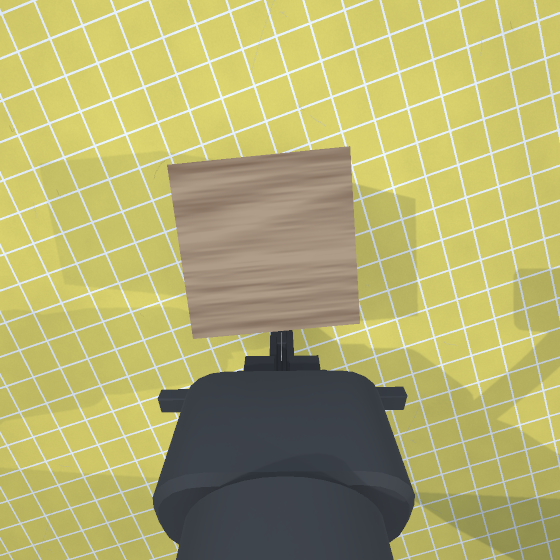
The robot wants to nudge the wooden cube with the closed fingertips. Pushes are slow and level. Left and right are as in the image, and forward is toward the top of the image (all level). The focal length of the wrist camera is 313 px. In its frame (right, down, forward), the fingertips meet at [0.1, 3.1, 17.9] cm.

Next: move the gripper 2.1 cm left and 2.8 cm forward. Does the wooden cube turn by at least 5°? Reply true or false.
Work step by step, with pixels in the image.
The push goes from [281, 334] to [244, 286].
In the image, it goes mostly up.
The center of mass is at [270, 243].
The push's line passes left of the center of mass.
Pushing up, left of the center of mass, turns it clockwise.
Answer: true

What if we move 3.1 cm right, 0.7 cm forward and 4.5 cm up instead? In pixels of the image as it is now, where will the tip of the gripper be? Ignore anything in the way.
[354, 354]

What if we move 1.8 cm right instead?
[313, 334]

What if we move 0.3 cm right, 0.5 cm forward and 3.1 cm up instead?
[287, 347]

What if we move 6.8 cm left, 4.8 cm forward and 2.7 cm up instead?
[134, 254]

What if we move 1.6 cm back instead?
[281, 361]
